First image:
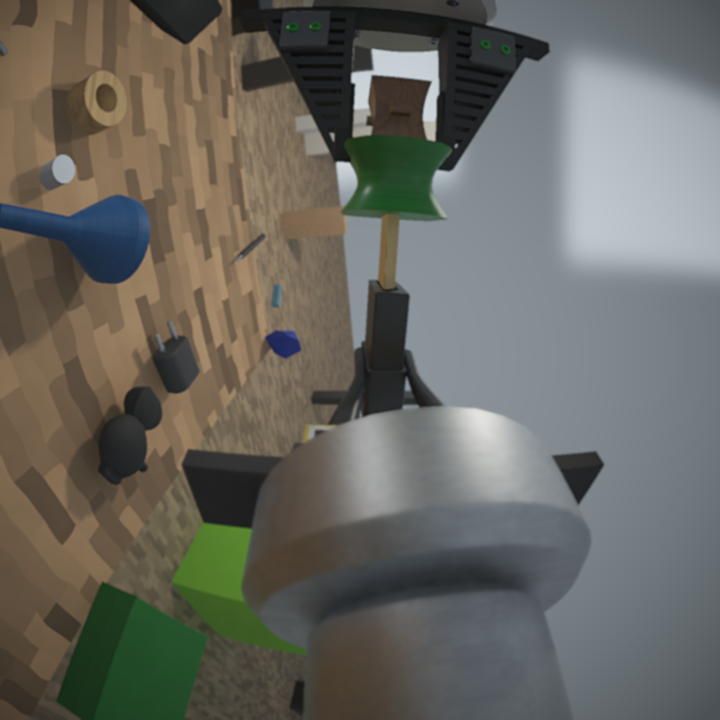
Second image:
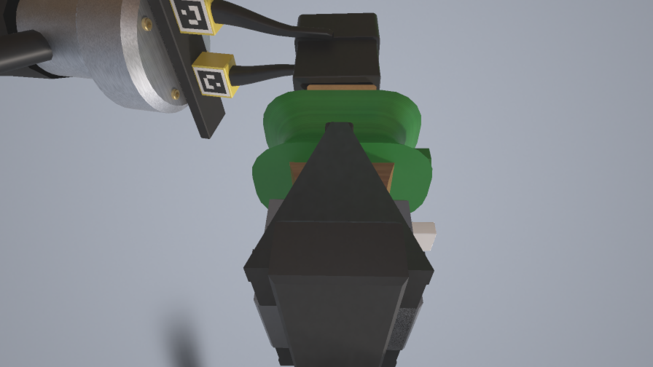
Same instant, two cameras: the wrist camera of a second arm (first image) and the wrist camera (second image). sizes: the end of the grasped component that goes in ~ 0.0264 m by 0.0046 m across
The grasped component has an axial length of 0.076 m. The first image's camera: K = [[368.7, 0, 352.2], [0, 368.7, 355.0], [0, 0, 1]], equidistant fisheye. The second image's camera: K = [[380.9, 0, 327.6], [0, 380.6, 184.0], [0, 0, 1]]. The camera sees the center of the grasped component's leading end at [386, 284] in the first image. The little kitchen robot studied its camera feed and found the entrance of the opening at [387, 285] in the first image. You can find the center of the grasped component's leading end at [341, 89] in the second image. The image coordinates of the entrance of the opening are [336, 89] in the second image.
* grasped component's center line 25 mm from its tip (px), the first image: [390, 218]
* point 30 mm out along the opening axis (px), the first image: [392, 205]
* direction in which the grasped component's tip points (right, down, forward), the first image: [-0.05, 0.94, 0.32]
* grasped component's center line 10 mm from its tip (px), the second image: [341, 105]
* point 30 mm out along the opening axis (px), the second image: [335, 142]
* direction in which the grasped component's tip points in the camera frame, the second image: [0.02, -0.76, 0.65]
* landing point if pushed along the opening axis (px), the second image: [341, 89]
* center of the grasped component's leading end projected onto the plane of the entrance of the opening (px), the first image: [386, 284]
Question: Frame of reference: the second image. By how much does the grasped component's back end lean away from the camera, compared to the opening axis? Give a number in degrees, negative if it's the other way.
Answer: 0
